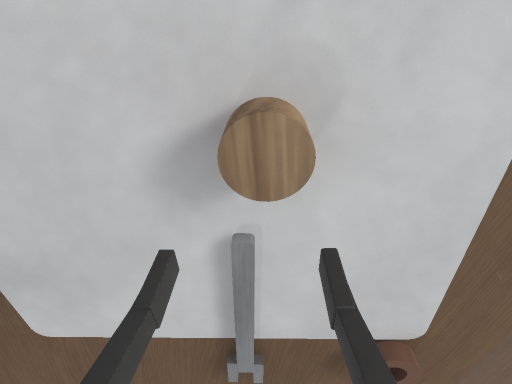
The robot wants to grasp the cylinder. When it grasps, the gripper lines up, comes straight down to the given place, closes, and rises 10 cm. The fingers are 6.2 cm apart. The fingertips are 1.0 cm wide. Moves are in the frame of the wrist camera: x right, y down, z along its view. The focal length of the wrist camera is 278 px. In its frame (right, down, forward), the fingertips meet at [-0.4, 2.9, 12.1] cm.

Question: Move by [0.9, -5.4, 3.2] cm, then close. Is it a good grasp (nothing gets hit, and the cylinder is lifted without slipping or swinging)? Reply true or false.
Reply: true
